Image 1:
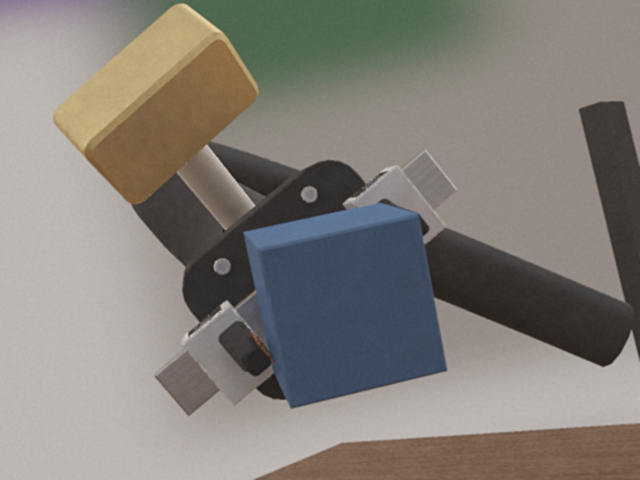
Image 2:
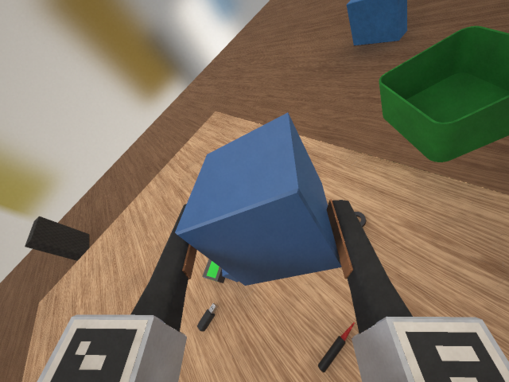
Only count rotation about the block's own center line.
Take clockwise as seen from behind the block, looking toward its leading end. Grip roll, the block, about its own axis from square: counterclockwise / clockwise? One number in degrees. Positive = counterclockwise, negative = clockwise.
+27.3

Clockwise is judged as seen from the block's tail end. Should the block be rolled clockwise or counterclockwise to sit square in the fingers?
Clockwise

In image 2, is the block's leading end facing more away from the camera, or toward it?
Away
